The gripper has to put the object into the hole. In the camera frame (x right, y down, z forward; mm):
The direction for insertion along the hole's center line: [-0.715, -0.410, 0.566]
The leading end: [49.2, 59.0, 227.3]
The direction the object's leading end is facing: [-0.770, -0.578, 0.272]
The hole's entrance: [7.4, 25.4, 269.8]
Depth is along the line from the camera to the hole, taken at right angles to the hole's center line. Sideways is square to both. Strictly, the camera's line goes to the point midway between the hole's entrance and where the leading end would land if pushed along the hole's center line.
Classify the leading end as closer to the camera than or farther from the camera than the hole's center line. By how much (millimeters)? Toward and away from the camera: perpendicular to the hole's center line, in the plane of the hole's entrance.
closer, 4 mm

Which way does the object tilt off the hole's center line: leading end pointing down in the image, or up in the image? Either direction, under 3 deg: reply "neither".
up

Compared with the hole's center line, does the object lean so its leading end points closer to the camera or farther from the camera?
closer

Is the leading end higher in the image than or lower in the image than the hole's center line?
lower
